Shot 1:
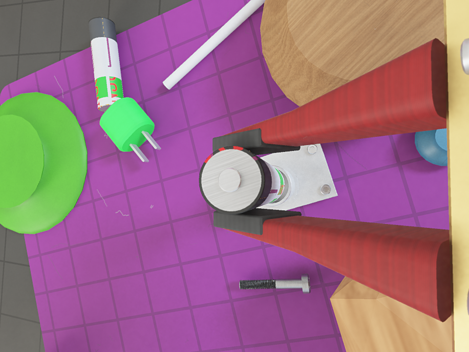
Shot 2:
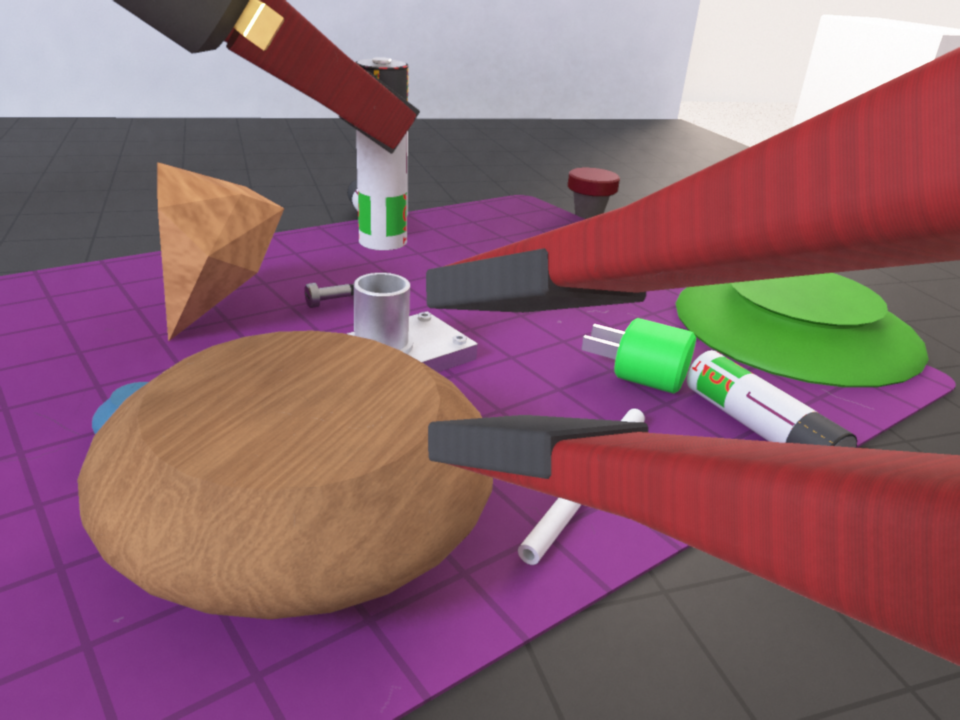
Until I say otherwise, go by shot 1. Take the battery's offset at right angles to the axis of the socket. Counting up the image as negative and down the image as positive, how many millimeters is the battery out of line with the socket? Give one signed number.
-1 mm
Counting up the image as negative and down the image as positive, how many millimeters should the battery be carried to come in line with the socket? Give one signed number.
+1 mm
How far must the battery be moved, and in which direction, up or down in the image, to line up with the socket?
1 mm down
